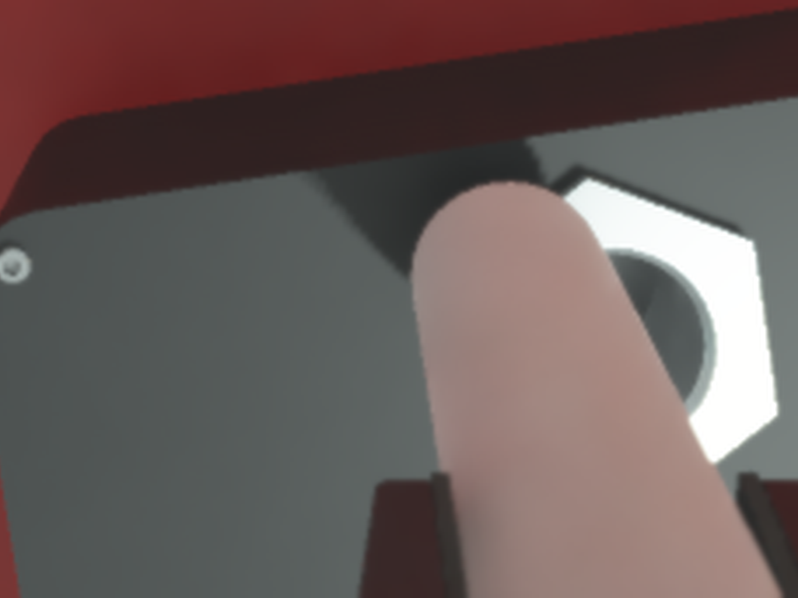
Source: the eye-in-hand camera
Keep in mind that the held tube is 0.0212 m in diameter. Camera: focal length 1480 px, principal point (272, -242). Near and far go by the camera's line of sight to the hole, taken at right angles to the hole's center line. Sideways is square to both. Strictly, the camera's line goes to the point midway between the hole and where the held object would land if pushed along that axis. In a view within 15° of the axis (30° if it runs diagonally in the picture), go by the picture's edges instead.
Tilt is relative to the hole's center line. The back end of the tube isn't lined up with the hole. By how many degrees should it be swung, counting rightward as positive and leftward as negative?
+2°
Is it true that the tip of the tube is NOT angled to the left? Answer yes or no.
yes
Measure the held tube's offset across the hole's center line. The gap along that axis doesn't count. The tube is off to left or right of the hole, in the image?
Left
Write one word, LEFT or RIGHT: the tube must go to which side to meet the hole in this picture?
RIGHT
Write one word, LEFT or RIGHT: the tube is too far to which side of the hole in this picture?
LEFT
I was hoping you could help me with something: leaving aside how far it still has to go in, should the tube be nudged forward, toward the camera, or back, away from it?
back
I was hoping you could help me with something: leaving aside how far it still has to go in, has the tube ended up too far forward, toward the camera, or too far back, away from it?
forward
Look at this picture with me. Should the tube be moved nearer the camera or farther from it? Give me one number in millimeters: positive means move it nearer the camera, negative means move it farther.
-15.5 mm
